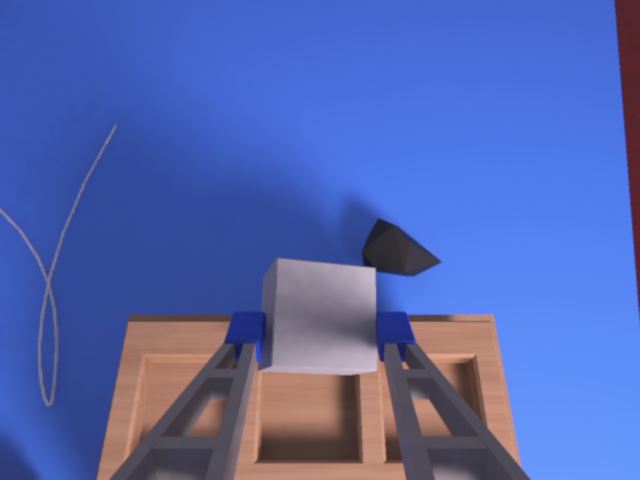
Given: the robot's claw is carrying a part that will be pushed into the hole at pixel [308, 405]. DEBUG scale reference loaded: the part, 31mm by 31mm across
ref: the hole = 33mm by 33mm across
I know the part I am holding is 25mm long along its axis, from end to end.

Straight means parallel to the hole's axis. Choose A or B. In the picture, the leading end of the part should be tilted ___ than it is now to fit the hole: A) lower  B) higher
A
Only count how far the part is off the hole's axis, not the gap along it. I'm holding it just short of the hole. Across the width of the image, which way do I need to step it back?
To the right.
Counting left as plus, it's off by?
1.0 mm
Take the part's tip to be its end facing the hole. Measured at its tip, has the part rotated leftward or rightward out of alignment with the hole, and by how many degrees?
Leftward, 16°
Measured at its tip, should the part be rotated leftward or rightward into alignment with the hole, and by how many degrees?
Rightward, 16°
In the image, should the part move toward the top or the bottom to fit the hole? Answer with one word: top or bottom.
bottom
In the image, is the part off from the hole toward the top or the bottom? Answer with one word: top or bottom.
top
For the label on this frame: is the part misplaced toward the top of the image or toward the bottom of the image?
Top
